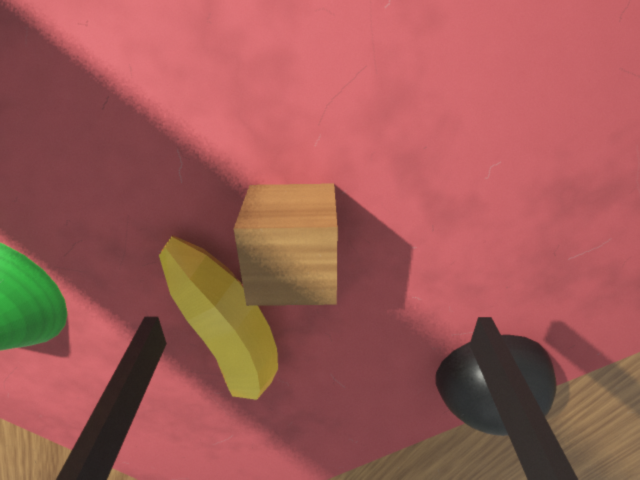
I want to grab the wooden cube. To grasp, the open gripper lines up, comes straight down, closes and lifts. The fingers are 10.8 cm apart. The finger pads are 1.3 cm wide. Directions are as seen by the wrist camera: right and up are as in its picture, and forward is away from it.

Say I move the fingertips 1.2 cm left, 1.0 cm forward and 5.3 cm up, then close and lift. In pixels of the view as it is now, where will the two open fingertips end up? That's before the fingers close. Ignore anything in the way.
(142, 179) and (428, 180)

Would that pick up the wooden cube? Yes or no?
No
